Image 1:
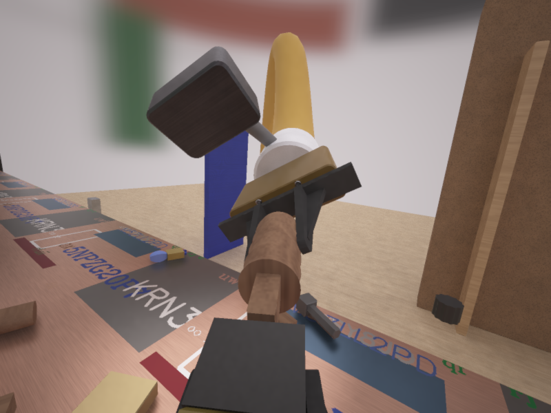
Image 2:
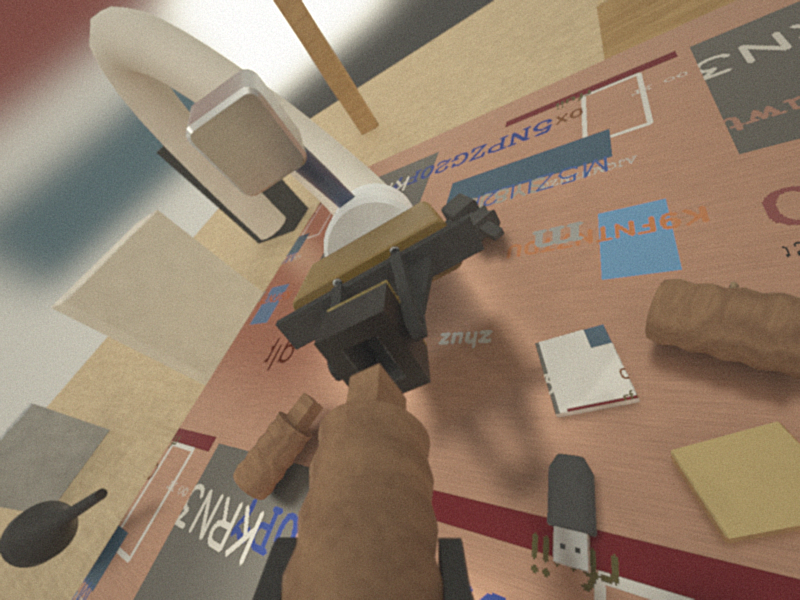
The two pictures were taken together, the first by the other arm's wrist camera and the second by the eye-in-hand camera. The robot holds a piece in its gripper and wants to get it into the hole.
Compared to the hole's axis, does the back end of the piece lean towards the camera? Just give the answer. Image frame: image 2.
No
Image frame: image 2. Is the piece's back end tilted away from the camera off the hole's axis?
Yes
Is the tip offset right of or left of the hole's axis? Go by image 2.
Right
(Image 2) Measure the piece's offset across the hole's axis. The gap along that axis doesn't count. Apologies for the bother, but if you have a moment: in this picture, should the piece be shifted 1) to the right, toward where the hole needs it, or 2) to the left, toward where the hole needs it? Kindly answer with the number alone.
2
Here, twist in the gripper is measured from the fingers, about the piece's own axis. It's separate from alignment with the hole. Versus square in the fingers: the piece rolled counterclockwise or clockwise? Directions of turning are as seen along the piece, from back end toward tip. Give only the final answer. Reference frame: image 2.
Counterclockwise
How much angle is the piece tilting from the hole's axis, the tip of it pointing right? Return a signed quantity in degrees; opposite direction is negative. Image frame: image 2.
-1.2
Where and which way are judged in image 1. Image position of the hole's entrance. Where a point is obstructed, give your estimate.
(261, 354)
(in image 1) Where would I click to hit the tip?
(261, 329)
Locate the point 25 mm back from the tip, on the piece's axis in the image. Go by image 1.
(270, 280)
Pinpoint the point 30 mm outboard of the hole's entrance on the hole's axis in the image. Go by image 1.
(271, 284)
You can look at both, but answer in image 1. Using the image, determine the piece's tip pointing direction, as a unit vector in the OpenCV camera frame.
[-0.11, 0.42, -0.90]
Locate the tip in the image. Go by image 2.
(379, 386)
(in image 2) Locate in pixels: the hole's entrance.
(374, 364)
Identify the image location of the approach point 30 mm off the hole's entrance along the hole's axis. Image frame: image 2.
(364, 436)
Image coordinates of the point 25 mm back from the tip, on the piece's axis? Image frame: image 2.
(374, 458)
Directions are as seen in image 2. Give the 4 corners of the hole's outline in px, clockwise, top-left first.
(342, 351), (375, 336), (403, 376), (372, 389)
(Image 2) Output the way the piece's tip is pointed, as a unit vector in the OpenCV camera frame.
[-0.01, -0.50, 0.86]
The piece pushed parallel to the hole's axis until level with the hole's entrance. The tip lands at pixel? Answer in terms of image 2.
(381, 366)
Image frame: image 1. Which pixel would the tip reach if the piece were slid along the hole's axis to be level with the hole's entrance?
(256, 357)
